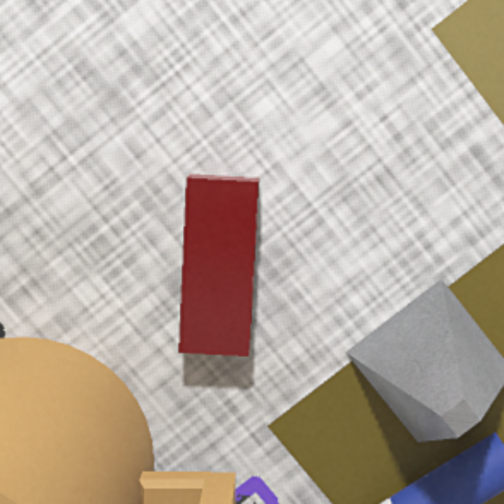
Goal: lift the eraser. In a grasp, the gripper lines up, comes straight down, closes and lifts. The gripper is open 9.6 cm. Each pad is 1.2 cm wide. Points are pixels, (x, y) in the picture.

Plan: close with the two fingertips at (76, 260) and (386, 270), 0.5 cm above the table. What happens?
It's held firmly, and lifts cleanly.
